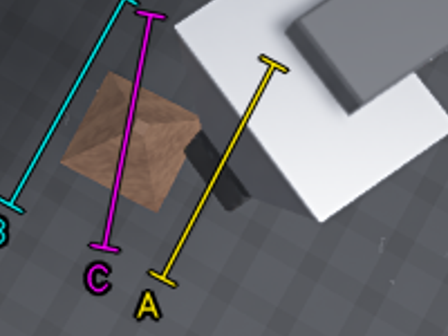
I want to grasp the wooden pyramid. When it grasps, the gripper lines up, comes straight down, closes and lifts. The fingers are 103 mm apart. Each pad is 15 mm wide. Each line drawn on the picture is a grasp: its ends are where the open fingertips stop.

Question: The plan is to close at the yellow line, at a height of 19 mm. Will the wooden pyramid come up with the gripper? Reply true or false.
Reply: false
